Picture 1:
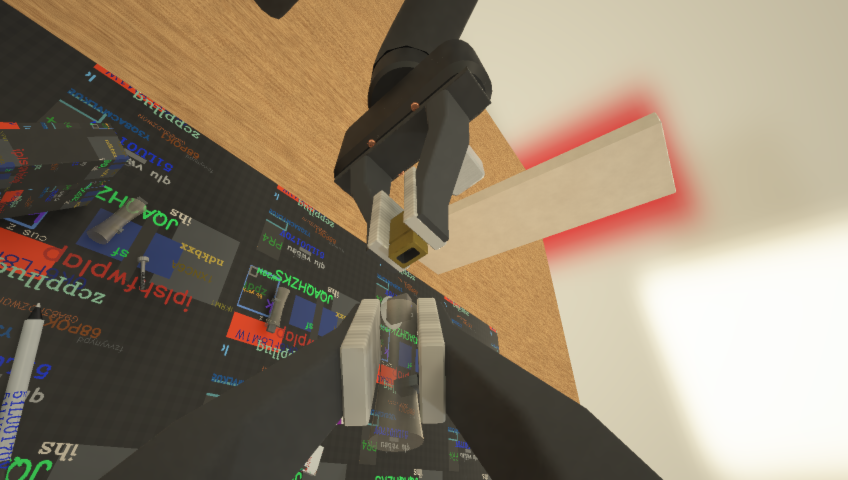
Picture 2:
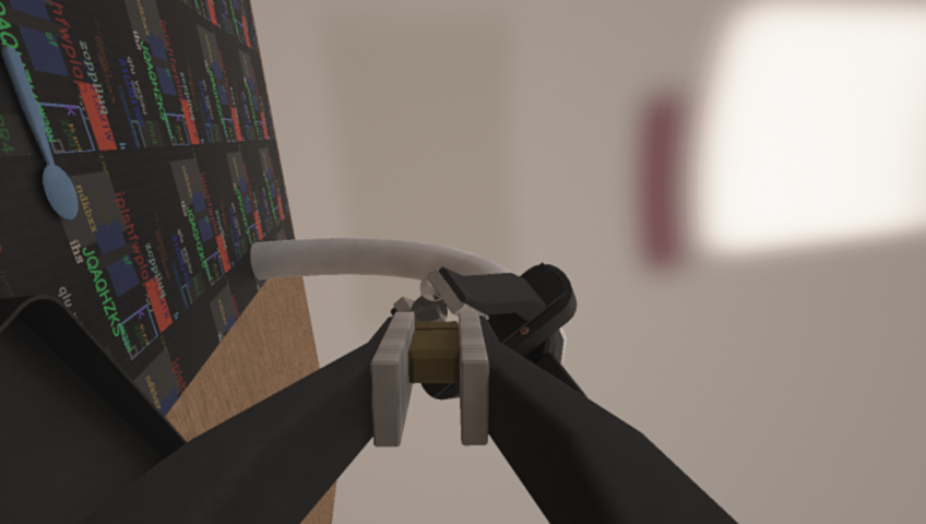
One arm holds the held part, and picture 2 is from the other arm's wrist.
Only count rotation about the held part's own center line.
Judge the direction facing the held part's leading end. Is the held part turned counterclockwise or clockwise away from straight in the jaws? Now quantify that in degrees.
23° clockwise
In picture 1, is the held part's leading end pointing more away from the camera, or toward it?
away
